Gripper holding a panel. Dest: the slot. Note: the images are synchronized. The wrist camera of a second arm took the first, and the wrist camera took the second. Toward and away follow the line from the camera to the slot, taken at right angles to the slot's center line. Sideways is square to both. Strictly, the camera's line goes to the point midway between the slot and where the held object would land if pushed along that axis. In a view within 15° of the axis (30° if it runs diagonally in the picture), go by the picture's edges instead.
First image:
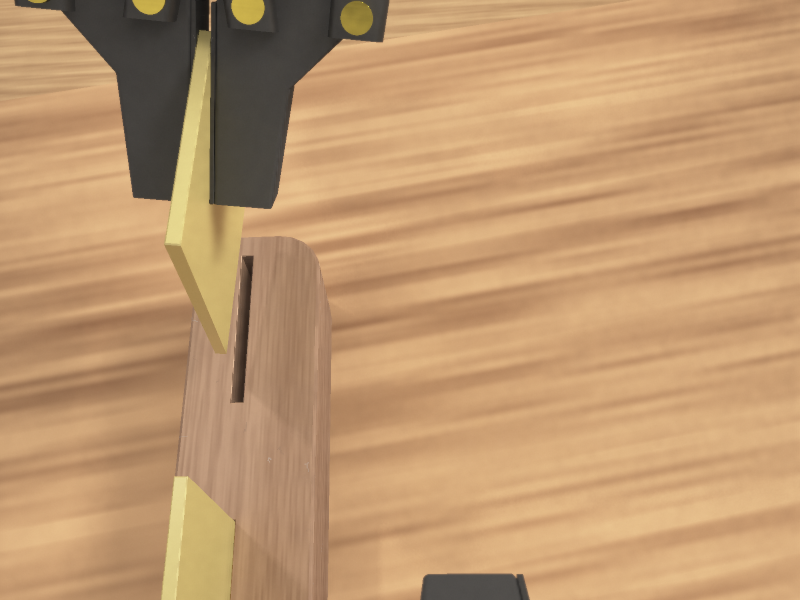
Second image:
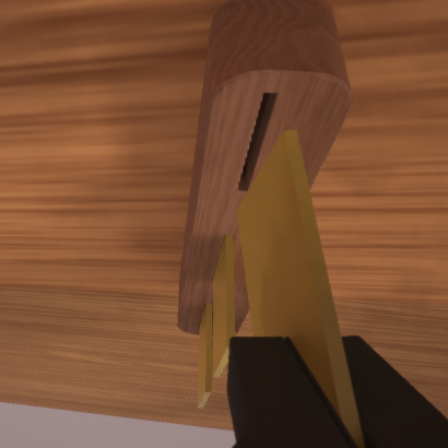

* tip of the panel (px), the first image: (231, 273)
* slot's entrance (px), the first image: (242, 325)
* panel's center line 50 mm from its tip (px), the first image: (194, 146)
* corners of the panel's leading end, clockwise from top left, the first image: (235, 197), (246, 198), (226, 354), (215, 353)
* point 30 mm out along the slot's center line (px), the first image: (207, 252)
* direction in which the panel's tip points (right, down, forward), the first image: [-0.09, 0.33, 0.94]
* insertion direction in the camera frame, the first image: [0.03, 0.46, 0.89]
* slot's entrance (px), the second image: (254, 148)
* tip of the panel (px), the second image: (261, 175)
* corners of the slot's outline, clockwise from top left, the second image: (263, 93), (277, 93), (247, 191), (237, 190)
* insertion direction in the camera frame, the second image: [0.12, -0.82, 0.57]
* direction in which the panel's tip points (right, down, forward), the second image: [-0.01, -0.89, 0.45]
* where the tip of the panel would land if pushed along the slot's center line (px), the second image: (258, 130)
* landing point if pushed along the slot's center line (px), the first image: (243, 299)

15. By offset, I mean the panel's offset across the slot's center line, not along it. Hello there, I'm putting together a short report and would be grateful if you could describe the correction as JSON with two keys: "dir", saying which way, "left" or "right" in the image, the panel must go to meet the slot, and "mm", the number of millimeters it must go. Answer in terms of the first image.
{"dir": "left", "mm": 2.4}

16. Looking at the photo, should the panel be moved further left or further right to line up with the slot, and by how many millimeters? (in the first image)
Further left, 2.4 mm

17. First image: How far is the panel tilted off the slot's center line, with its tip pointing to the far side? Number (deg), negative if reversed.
10

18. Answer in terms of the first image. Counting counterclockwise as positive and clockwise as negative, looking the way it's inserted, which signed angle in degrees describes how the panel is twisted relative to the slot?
-4°

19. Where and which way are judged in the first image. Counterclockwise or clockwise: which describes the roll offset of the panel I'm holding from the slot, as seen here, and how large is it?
Clockwise, 4°.

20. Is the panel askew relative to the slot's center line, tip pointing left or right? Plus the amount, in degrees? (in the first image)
left, 3 degrees

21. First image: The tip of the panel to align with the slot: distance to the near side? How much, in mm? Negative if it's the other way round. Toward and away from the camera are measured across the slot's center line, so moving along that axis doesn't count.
5.7

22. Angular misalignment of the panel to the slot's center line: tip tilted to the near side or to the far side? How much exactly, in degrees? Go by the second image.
near side, 10 degrees

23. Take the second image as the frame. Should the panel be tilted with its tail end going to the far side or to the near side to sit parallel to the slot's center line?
near side

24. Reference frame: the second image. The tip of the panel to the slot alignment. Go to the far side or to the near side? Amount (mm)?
far side, 6.1 mm

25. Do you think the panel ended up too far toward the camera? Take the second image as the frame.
Yes
